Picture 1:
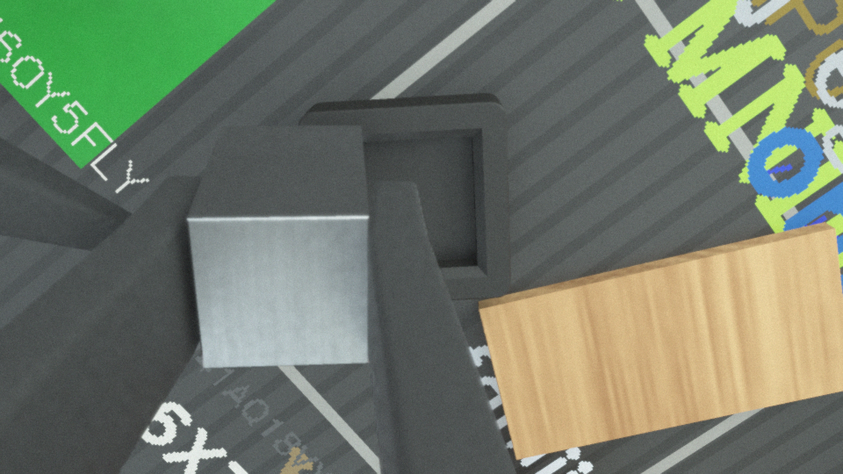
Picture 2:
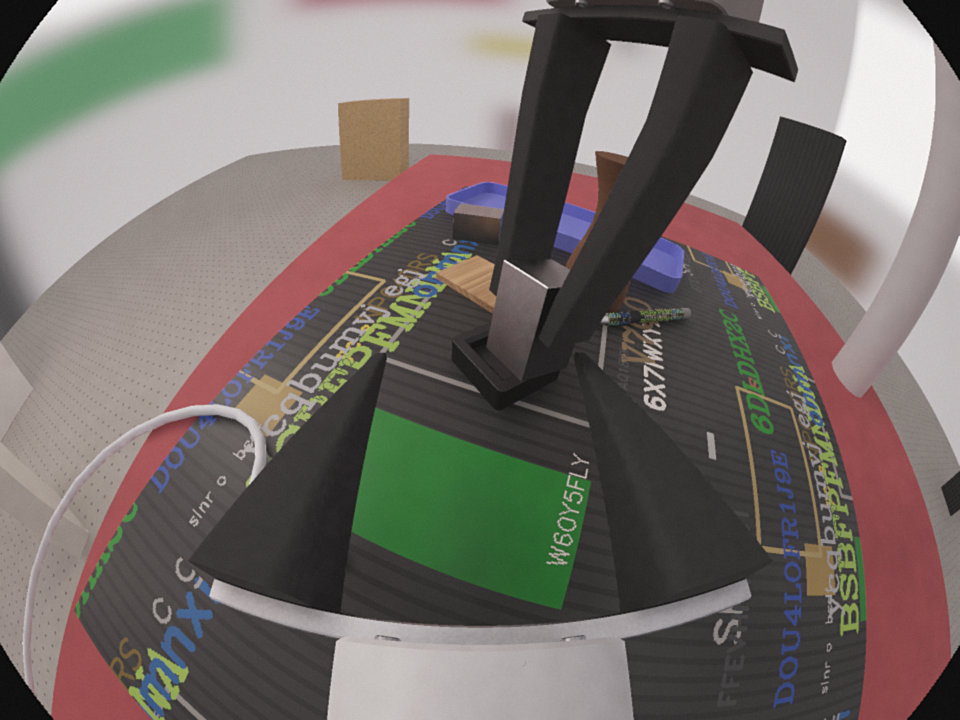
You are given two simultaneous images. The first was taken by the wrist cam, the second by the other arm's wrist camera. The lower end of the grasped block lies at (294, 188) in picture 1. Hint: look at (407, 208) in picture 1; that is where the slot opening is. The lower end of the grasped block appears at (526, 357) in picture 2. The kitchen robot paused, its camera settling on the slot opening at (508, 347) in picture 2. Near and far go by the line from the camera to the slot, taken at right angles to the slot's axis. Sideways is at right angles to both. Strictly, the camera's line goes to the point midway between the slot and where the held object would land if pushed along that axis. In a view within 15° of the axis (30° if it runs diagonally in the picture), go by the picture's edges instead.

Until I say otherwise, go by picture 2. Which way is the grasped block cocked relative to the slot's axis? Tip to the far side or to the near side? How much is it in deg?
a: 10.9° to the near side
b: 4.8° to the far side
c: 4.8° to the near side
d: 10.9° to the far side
a

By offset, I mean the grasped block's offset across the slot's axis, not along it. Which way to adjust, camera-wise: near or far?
Far.

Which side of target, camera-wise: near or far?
Near.

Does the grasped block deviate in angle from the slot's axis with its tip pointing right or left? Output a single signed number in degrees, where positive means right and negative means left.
-2.3

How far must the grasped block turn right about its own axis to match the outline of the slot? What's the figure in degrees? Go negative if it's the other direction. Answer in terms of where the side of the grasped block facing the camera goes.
4.7

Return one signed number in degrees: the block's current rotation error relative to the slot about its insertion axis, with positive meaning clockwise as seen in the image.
4.7

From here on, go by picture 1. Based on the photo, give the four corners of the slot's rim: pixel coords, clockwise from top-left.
(333, 145), (472, 137), (478, 269), (345, 275)

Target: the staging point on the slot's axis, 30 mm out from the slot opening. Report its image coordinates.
(403, 252)

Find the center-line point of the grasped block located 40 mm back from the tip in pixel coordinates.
(283, 292)

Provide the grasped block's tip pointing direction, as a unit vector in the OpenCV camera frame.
[-0.09, -0.45, 0.89]

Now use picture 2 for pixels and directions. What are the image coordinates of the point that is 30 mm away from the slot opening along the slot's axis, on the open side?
(517, 300)

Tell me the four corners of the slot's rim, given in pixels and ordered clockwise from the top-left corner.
(469, 340), (512, 323), (548, 354), (503, 376)

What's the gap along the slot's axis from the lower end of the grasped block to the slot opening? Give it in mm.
16 mm

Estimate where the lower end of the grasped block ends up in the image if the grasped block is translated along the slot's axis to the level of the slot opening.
(520, 381)

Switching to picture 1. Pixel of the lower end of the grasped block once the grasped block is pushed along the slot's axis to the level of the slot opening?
(306, 170)
